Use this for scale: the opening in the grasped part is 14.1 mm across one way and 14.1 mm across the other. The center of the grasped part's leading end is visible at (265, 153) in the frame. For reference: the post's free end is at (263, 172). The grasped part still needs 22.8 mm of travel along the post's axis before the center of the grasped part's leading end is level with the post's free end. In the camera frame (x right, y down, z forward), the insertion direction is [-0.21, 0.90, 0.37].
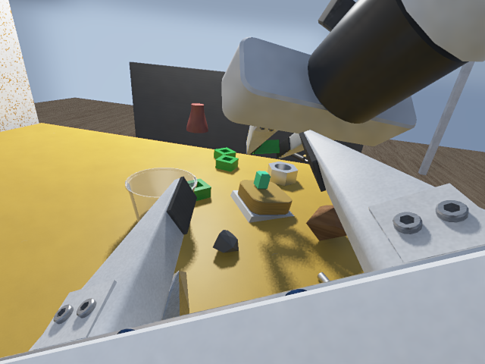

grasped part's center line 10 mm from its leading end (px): (265, 144)
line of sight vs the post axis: 71°
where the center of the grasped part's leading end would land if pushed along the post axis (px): (260, 172)
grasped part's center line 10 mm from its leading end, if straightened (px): (267, 144)
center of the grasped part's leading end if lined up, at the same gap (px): (268, 153)

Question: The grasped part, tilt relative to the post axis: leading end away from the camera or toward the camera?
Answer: toward

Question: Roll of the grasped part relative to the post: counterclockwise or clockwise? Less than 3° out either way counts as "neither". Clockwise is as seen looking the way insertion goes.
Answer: clockwise

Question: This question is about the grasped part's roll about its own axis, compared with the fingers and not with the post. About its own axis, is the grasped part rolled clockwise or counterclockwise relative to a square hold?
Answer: clockwise

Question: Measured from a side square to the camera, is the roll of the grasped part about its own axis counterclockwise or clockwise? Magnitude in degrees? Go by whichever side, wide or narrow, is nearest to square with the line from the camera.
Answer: counterclockwise, 7°

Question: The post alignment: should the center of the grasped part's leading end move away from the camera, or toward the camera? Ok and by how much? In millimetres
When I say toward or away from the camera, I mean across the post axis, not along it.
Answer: Unclear from this view: somewhere between 3.0 mm toward and 12.0 mm away. I'd look again from closer, or from another side.
